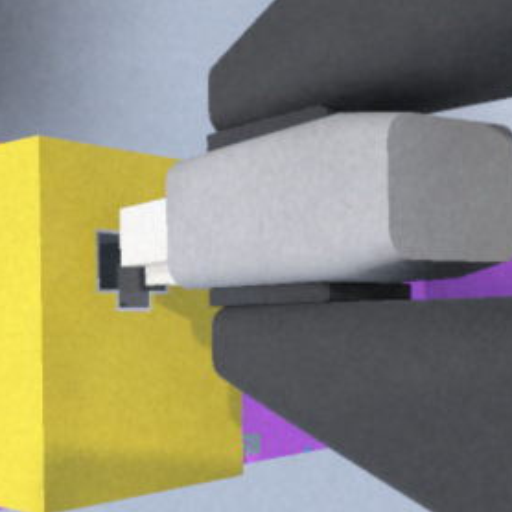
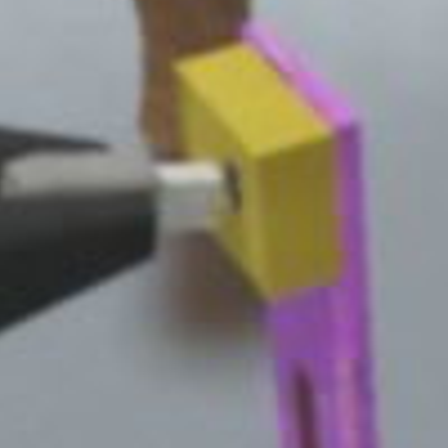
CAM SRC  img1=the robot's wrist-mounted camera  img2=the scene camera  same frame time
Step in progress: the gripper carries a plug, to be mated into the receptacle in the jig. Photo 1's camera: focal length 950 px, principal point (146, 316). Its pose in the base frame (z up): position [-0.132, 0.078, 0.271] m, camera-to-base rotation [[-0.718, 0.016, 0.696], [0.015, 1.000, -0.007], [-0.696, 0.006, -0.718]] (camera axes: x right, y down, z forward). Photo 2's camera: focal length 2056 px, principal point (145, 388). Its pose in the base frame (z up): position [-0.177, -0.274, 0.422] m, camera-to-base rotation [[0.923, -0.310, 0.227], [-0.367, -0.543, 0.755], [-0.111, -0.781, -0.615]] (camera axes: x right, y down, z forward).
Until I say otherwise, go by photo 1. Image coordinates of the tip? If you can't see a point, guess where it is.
(162, 239)
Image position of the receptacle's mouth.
(133, 262)
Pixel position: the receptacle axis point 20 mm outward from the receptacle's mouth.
(261, 252)
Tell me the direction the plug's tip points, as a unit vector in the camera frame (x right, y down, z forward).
[-0.50, 0.02, 0.87]
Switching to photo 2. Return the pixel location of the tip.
(212, 195)
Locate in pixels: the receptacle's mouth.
(234, 186)
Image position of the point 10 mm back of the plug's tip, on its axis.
(169, 198)
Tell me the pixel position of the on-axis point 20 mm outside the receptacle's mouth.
(146, 213)
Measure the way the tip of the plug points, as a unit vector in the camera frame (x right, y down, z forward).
[0.92, -0.09, 0.39]
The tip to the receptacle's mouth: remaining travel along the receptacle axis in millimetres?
6.0 mm
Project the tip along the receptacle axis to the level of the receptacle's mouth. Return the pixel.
(238, 187)
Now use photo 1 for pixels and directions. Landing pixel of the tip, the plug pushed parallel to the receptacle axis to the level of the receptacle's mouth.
(127, 242)
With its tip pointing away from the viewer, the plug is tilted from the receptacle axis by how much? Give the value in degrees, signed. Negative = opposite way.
16
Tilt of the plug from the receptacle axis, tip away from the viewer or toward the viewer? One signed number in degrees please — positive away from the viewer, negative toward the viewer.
16
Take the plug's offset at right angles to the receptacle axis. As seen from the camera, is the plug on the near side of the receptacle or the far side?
near
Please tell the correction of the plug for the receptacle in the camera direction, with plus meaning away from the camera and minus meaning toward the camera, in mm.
+0.8 mm
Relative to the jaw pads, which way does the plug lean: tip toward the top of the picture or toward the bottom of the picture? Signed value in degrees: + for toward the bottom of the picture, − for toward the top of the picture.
0
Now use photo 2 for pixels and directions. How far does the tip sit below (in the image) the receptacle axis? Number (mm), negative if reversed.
0.6
